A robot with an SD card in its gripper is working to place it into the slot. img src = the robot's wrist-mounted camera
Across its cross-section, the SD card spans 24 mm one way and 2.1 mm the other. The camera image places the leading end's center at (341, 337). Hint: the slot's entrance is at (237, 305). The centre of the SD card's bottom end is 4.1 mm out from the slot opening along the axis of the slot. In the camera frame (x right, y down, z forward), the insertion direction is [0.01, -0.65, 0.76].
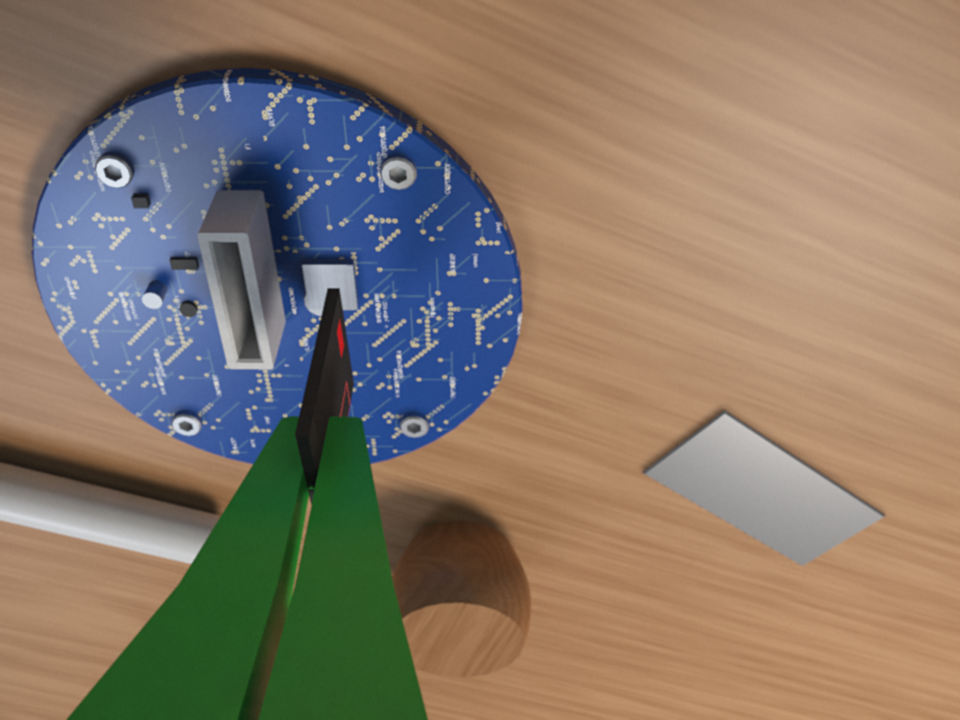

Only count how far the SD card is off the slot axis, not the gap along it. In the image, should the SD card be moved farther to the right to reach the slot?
No
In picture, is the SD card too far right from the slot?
Yes
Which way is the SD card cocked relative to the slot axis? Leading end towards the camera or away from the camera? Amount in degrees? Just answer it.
6° towards
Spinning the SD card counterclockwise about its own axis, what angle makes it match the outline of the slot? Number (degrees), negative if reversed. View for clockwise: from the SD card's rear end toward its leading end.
0
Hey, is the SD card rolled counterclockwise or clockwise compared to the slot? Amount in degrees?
0°
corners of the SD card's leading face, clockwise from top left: (327, 287), (339, 287), (354, 383), (343, 382)
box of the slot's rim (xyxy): [211, 243, 260, 360]
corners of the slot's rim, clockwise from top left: (211, 243), (237, 243), (260, 360), (237, 360)
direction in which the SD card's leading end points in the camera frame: [0.04, -0.73, 0.69]
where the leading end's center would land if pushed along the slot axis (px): (344, 323)
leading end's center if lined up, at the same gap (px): (232, 319)
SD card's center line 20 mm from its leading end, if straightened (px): (326, 416)
